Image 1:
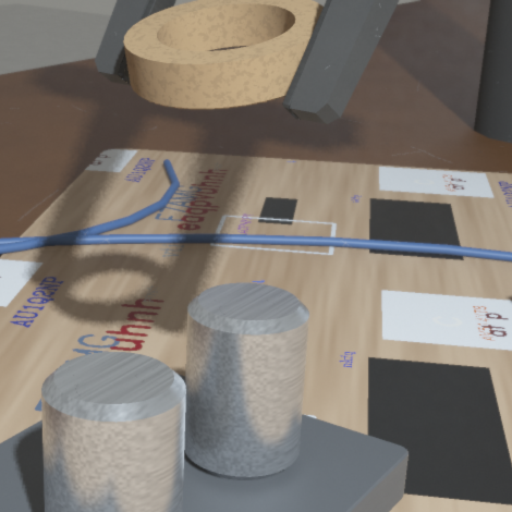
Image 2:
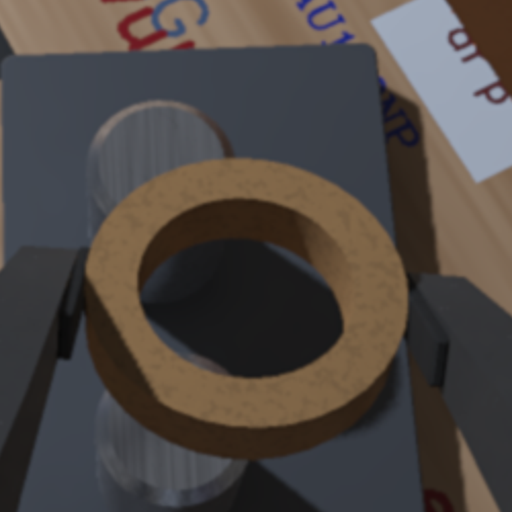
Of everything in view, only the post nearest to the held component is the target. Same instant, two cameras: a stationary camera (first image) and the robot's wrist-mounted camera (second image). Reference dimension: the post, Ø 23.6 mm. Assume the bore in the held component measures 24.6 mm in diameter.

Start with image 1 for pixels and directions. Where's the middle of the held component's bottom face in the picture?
(230, 69)
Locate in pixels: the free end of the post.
(248, 300)
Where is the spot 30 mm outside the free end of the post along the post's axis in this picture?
(256, 148)
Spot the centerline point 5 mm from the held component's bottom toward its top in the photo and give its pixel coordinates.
(227, 42)
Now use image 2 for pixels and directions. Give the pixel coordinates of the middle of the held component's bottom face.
(239, 323)
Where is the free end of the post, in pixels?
(175, 424)
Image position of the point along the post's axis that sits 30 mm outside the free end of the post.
(184, 363)
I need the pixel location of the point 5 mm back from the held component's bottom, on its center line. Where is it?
(243, 299)
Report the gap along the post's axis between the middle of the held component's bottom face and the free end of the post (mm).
43.6
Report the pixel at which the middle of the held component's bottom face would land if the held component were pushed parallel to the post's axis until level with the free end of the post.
(215, 419)
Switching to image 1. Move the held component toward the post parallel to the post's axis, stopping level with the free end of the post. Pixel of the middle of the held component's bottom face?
(221, 294)
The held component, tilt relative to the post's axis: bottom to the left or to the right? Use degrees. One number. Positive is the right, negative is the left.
8
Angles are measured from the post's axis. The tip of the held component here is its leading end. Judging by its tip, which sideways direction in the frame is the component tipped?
Right
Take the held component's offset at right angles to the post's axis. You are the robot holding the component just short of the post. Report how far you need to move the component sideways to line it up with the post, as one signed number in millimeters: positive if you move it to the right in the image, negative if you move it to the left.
+5.4 mm
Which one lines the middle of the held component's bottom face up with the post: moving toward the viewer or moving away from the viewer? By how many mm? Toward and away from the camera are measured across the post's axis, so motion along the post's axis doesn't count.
2.7 mm toward
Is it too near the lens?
No
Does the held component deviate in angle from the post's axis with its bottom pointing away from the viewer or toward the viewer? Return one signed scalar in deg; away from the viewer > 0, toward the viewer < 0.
11
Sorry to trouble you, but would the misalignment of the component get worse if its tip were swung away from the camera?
Yes
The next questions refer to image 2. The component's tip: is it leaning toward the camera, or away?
toward
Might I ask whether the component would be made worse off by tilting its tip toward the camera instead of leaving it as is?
Yes
